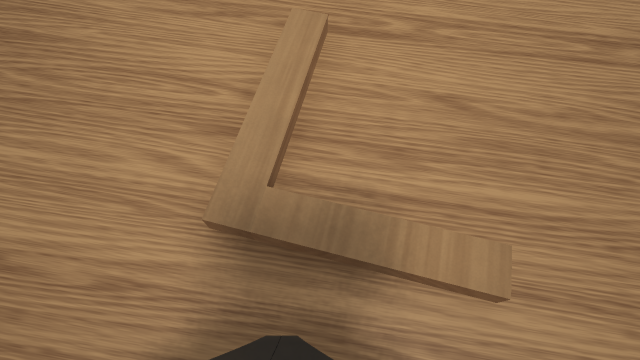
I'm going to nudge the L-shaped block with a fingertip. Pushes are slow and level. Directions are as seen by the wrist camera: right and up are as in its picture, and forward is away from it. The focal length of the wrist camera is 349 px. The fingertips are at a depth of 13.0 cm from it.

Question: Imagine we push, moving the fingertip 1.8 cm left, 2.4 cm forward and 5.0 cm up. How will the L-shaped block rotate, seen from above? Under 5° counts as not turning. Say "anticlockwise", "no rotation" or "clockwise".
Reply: clockwise

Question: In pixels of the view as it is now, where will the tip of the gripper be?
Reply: (246, 204)

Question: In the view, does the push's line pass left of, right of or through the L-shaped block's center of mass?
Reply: Left of it
